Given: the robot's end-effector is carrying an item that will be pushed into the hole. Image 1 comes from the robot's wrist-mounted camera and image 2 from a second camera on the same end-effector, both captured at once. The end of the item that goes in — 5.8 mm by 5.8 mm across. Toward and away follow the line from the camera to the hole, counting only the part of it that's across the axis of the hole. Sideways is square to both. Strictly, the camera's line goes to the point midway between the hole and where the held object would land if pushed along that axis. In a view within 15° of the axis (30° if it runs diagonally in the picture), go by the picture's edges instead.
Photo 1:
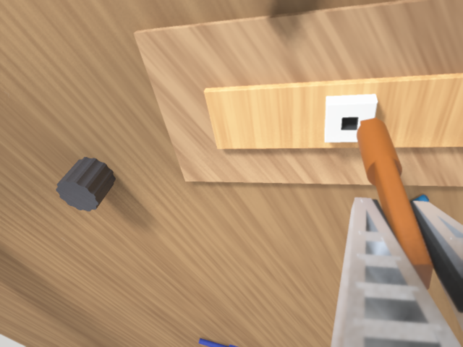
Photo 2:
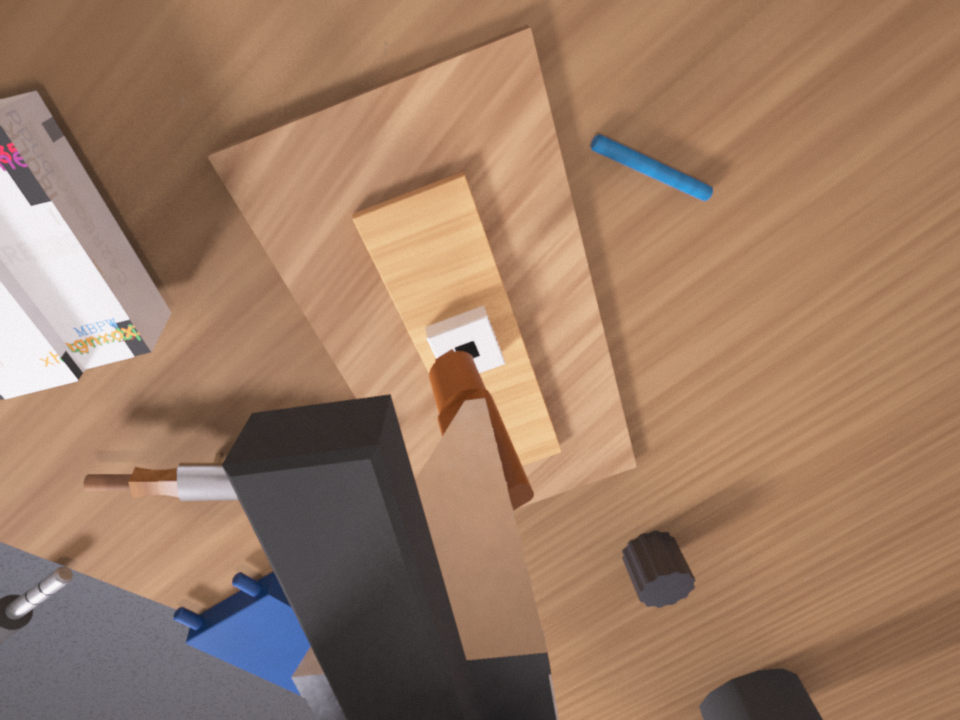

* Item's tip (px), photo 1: [368, 124]
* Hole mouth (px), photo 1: [349, 123]
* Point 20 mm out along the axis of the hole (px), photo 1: [353, 154]
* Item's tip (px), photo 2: [448, 360]
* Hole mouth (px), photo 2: [467, 351]
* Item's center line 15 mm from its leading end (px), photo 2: [458, 388]
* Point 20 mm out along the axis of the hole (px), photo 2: [477, 393]
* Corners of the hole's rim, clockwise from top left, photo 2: [453, 347], [474, 339], [480, 356], [460, 363]
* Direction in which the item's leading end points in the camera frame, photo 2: [-0.21, -0.48, 0.85]
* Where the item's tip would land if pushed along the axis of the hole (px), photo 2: [445, 343]
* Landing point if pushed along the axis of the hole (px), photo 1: [365, 112]
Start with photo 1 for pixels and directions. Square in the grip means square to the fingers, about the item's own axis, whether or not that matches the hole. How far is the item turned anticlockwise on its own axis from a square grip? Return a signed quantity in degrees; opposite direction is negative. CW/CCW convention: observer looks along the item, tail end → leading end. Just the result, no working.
+20
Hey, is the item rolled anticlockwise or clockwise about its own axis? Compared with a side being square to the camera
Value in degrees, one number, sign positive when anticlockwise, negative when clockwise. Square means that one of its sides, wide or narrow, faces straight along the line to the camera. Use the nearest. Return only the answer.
-10
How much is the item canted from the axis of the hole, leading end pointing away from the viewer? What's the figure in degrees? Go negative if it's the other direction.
-6
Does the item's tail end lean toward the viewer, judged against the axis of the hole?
No
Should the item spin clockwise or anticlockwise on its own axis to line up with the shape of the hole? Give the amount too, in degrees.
Clockwise, 10 degrees
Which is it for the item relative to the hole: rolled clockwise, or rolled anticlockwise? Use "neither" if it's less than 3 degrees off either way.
Anticlockwise
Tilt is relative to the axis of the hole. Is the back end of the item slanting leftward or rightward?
It slants rightward.
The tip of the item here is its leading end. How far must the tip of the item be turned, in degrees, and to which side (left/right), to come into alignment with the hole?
3 degrees, right
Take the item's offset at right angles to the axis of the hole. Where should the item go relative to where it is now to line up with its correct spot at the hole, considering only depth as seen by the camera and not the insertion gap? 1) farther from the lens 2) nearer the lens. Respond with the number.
1
